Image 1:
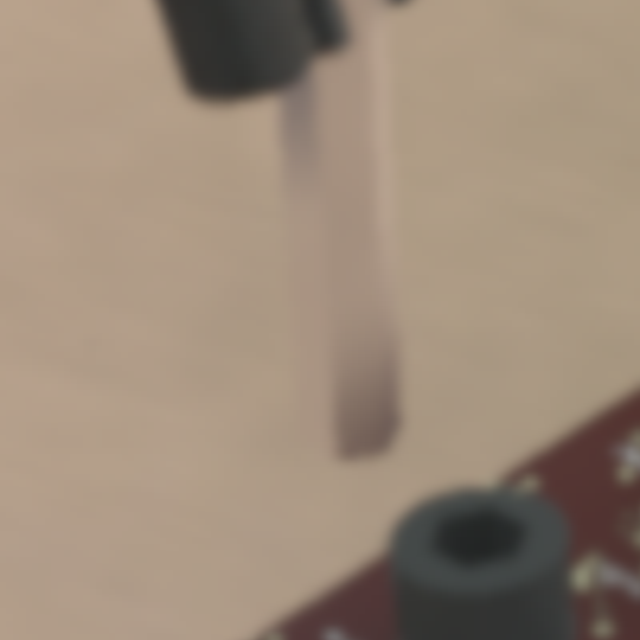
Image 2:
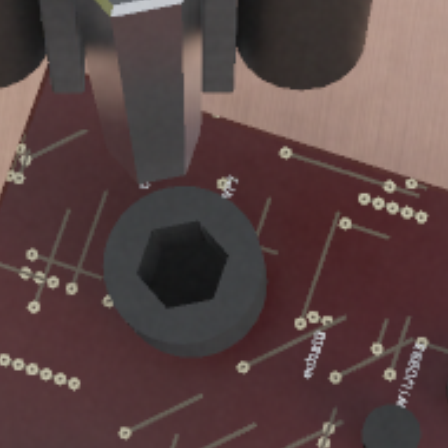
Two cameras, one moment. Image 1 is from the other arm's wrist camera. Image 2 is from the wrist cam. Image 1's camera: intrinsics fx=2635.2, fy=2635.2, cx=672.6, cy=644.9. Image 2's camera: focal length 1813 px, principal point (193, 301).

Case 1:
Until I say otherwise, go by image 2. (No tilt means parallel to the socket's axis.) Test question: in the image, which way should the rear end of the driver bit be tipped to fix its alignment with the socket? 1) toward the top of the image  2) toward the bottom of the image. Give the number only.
1

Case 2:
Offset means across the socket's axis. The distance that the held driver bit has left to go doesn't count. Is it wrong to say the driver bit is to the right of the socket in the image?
Yes

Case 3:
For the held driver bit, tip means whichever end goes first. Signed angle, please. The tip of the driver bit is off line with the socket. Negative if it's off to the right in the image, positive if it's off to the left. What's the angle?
5°

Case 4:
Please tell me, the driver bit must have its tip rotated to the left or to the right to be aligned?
To the right.

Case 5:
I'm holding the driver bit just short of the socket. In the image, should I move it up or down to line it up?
down

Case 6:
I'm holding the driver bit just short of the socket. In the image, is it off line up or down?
up

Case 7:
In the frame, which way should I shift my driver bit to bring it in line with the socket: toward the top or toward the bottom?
bottom
